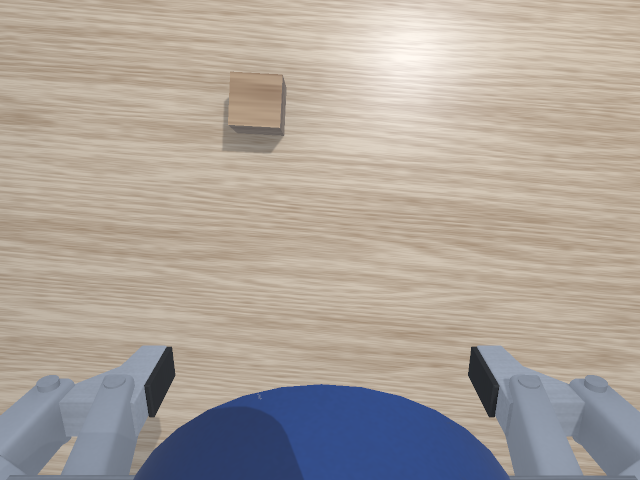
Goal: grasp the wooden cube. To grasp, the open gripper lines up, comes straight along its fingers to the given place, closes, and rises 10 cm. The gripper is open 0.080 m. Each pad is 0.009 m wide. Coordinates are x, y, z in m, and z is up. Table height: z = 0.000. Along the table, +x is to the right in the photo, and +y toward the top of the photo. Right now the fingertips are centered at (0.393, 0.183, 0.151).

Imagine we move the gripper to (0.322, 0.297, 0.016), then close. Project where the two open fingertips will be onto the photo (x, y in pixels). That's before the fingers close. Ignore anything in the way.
(117, 75) and (263, 75)

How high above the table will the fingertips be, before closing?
0.016 m

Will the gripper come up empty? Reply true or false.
true

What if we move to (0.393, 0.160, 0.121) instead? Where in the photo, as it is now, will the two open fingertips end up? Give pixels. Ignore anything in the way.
(203, 398) and (439, 398)

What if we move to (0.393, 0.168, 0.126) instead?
(199, 379) and (443, 379)
